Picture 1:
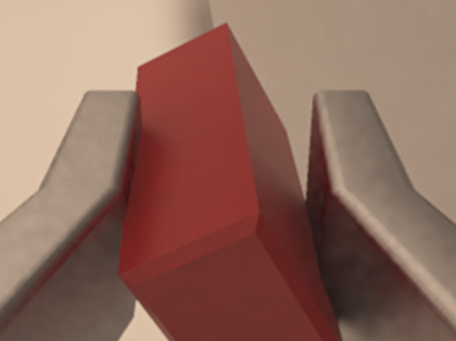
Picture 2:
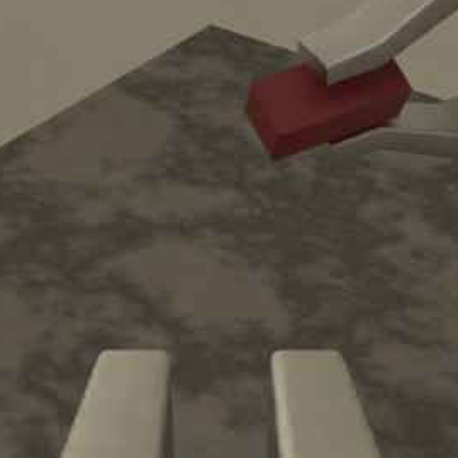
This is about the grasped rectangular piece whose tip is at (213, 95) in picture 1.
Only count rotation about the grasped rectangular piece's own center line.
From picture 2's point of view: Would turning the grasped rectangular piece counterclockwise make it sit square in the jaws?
Yes
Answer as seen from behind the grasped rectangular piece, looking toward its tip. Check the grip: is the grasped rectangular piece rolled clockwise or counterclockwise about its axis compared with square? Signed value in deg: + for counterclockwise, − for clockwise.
27
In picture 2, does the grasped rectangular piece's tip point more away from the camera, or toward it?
Toward
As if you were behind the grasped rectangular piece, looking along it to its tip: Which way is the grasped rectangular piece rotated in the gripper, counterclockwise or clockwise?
Counterclockwise
